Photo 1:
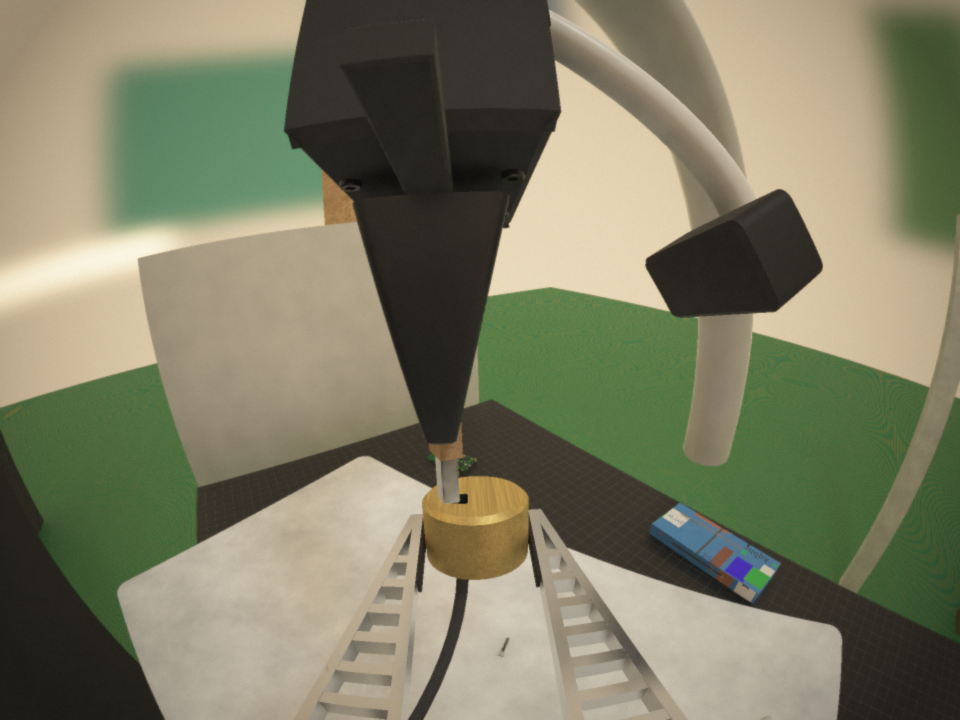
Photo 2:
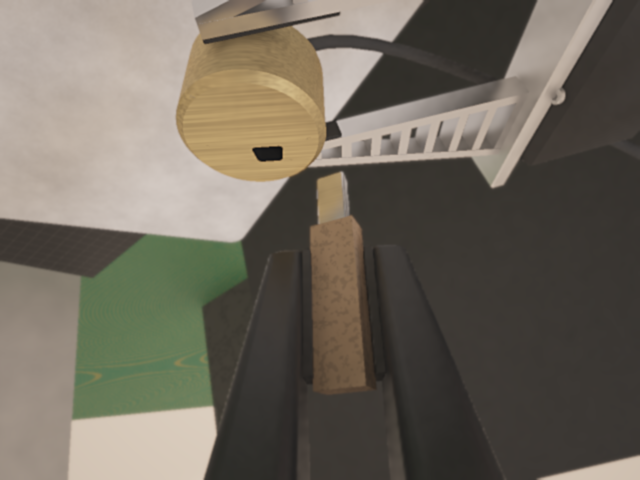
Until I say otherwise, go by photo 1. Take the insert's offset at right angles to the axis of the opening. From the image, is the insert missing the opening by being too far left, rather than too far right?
Yes
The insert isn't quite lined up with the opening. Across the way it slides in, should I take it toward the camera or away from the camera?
away
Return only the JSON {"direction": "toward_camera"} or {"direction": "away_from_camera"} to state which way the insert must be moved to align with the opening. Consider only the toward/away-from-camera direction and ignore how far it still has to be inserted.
{"direction": "away_from_camera"}
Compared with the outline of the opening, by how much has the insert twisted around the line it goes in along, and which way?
Anticlockwise, 21.7°.
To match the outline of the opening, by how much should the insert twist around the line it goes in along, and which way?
Clockwise, 21.7°.
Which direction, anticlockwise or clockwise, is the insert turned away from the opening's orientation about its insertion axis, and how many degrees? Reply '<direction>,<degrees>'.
anticlockwise,21.7
